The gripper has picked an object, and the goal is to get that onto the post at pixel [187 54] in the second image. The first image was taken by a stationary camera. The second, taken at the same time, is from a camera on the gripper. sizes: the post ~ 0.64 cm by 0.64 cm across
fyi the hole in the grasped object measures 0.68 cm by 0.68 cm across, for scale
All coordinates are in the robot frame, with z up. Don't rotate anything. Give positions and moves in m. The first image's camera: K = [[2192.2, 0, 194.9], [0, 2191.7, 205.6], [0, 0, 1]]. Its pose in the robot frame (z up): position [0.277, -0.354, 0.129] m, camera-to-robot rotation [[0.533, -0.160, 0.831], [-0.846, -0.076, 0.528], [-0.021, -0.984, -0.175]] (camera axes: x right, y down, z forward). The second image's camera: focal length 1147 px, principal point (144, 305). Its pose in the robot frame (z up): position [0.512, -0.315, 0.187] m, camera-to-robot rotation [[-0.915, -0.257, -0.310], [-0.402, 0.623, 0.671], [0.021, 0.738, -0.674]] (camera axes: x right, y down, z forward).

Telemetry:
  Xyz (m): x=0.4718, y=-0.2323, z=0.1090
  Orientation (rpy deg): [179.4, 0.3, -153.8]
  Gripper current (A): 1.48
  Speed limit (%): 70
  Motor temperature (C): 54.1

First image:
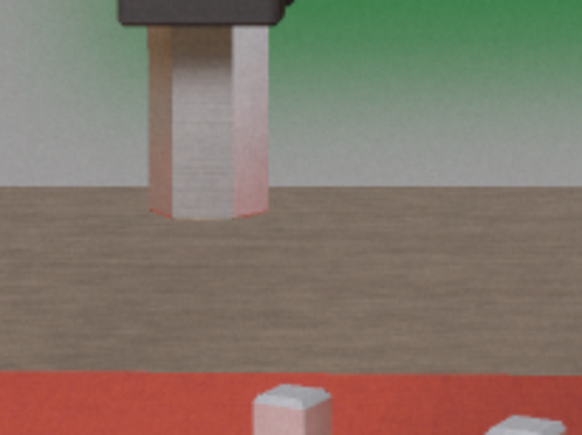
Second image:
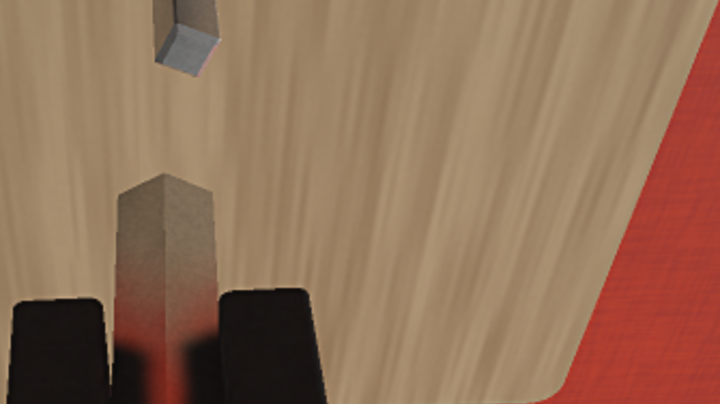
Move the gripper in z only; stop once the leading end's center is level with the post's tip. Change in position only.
x=0.0000, y=0.0000, z=-0.0186
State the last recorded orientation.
[179.4, 0.3, -153.8]
